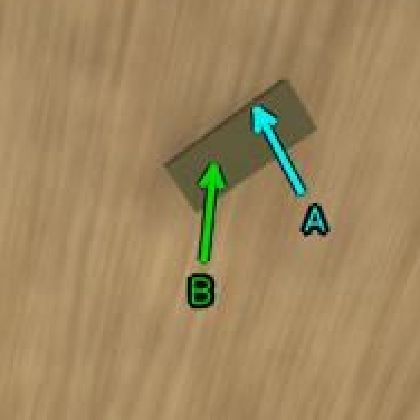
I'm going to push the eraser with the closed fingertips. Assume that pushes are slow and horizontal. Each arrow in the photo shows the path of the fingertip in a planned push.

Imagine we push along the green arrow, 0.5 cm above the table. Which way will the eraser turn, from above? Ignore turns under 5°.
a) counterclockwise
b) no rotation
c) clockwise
c

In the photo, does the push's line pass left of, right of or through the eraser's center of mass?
Left of it

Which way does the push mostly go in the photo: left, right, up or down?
up

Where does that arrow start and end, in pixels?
From (203, 259) to (213, 167)
